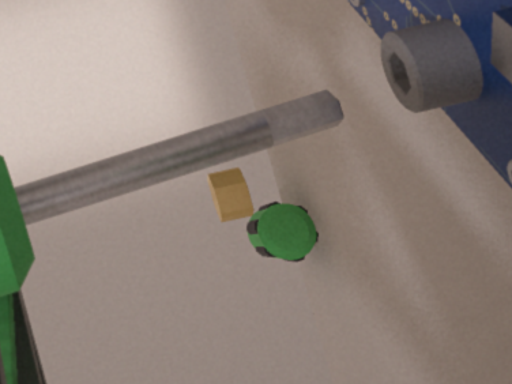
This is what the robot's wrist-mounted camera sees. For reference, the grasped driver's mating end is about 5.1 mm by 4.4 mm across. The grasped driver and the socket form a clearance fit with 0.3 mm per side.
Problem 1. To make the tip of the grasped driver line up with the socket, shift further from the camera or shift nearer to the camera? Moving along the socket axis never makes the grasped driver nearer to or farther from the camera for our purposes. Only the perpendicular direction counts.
Nearer
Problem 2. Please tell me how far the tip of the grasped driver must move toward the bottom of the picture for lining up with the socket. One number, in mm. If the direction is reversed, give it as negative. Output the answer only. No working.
-2.3
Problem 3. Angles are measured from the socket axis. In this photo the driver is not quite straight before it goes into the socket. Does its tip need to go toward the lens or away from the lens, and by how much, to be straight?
Toward the lens, 10°
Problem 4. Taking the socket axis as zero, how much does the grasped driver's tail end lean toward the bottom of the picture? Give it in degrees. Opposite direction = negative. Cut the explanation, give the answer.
4
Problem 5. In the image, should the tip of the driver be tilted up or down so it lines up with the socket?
down
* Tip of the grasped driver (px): [334, 107]
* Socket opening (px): [398, 73]
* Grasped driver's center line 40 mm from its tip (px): [47, 197]
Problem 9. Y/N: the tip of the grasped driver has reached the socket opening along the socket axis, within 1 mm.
No
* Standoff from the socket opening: 7.6 mm
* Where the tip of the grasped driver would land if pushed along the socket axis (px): [393, 93]
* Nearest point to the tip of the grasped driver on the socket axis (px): [337, 87]
